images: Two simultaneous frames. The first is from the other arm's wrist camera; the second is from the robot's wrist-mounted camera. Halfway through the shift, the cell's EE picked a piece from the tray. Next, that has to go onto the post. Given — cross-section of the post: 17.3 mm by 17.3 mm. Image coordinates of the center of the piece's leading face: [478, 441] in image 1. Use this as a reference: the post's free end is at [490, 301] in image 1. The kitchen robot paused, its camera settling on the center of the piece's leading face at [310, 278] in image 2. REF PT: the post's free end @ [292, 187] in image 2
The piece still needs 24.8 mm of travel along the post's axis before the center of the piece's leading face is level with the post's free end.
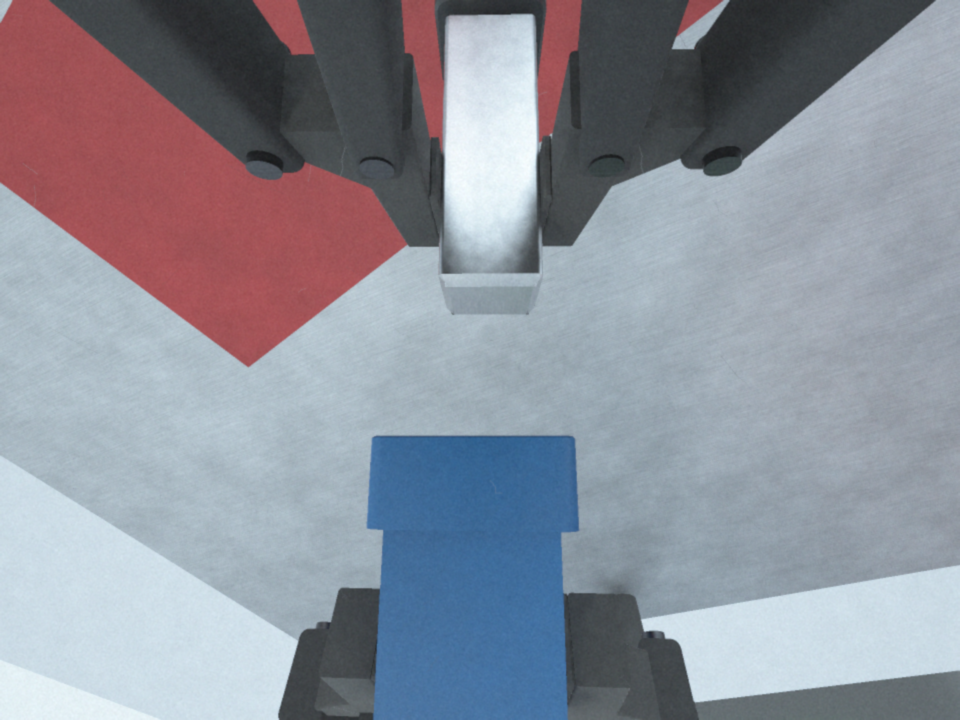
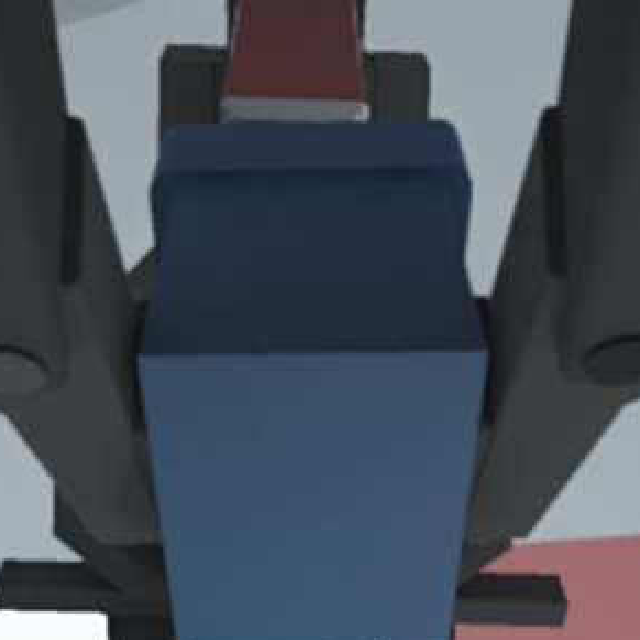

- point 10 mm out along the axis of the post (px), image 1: [490, 355]
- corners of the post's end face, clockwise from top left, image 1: [444, 285], [536, 285], [528, 315], [452, 315]
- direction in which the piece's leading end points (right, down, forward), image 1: [0.00, -0.97, 0.23]
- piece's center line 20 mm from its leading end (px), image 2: [310, 372]
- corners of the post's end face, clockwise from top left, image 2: [229, 113], [359, 117], [349, 254], [231, 251]
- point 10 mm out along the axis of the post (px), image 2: [291, 220]
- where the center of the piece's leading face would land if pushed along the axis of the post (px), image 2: [309, 189]
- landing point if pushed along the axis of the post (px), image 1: [479, 301]

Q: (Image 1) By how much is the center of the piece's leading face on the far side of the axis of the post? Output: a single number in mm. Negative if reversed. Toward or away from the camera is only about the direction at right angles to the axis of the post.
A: -0.1

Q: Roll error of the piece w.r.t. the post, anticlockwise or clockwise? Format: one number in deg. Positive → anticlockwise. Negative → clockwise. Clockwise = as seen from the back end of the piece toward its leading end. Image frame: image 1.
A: 2.7

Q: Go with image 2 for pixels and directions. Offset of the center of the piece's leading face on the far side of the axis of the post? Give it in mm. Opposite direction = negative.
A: 0.2

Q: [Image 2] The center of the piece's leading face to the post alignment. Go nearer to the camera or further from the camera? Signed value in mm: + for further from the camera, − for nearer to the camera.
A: -0.2
